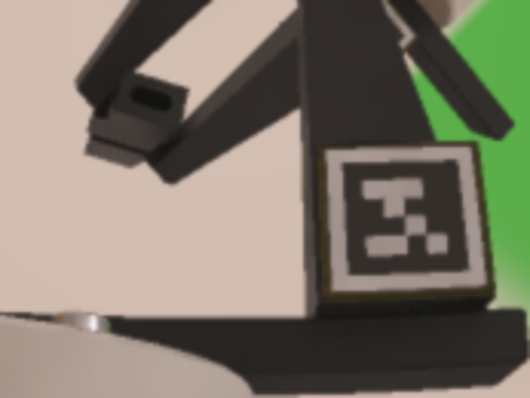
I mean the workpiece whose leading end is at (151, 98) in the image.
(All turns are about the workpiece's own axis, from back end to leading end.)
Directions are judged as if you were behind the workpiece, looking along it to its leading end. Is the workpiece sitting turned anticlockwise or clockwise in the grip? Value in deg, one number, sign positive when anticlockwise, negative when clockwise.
-28
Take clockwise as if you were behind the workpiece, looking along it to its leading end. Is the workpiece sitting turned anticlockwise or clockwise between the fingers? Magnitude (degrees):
28° clockwise
